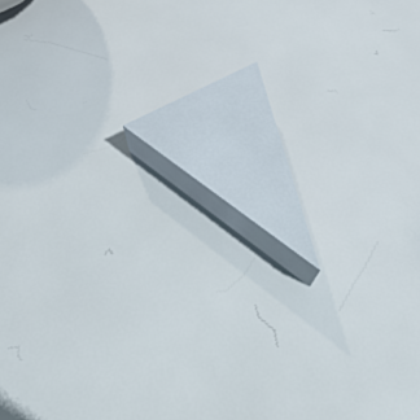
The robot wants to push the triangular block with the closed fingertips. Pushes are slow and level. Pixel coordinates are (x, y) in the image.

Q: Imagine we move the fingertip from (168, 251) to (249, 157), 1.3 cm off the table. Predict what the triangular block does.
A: It slides, and turns counterclockwise by about 20° (seen from above).
